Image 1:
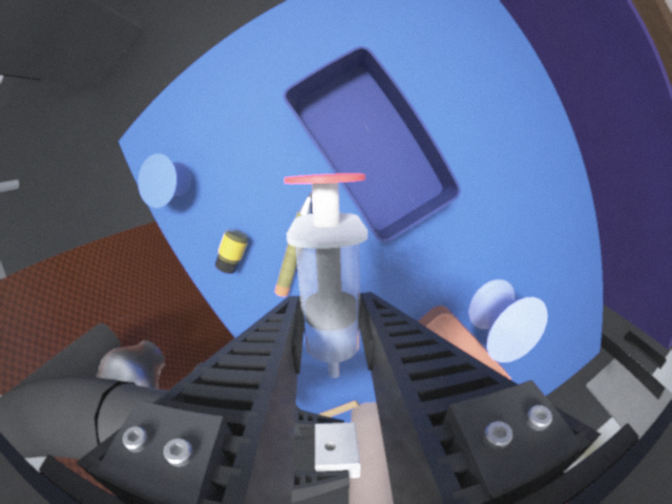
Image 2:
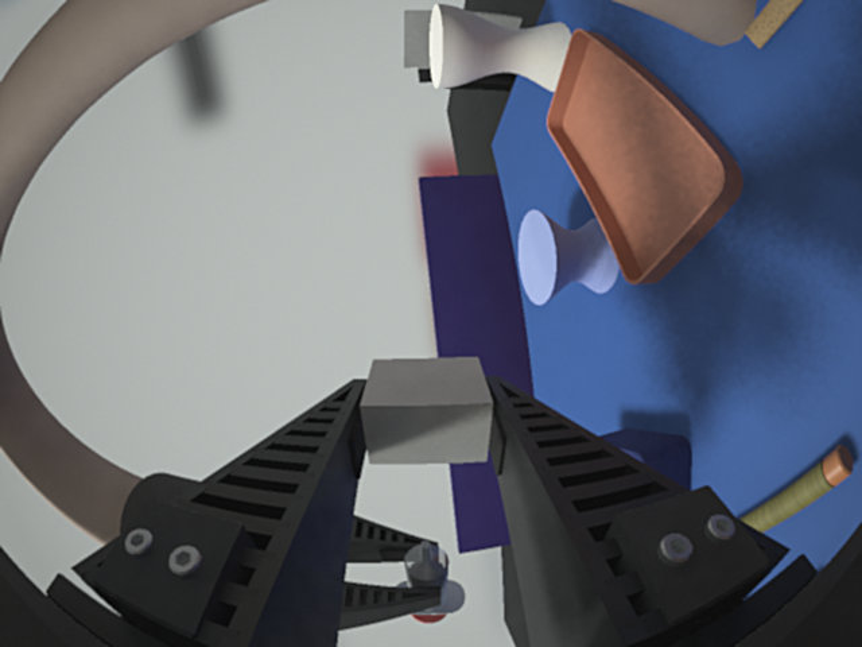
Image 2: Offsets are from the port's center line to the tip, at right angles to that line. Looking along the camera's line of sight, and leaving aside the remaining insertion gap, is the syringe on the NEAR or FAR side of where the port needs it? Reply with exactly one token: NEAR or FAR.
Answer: FAR
